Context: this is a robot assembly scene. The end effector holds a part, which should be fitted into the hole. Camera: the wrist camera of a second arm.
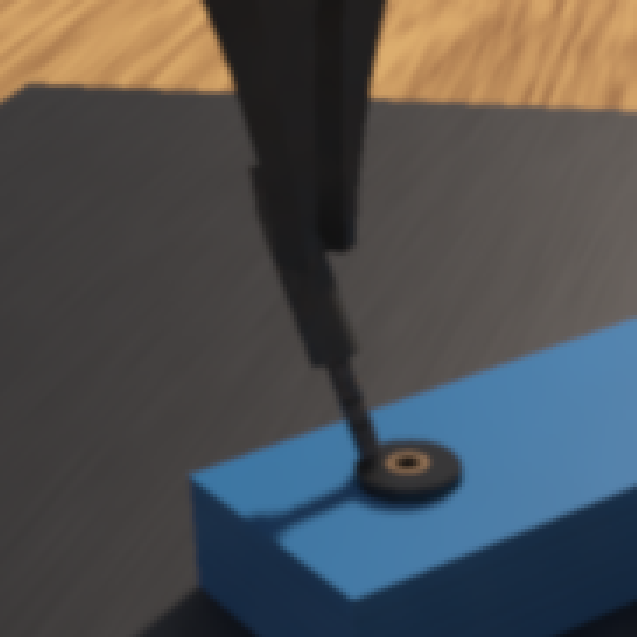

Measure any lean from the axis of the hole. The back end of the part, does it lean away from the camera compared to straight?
Yes
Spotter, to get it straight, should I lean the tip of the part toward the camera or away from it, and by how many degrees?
Away from the camera, 16°
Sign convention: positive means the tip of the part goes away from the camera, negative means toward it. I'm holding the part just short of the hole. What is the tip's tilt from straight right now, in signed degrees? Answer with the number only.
-16
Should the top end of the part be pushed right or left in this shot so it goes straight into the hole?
Right.
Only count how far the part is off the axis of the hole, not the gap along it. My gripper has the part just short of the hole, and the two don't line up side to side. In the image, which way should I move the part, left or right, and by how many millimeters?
Right, 5 mm
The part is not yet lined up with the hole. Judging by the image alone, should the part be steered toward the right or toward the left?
Toward the right
